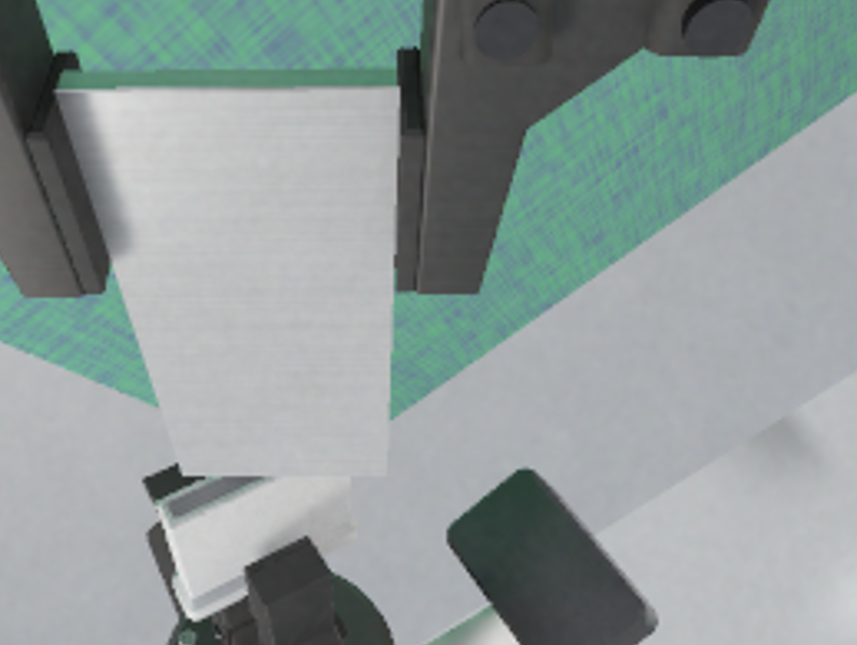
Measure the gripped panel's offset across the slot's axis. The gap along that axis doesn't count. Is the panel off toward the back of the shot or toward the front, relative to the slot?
Toward the front
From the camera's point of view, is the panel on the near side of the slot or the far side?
The near side.
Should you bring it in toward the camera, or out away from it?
Out away from it
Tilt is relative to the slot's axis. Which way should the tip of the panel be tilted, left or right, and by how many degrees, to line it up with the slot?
Left, 2 degrees
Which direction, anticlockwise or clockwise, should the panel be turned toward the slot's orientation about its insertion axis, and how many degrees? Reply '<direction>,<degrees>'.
anticlockwise,31
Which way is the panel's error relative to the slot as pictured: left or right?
Right
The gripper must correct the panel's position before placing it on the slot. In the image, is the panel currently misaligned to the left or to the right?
To the right
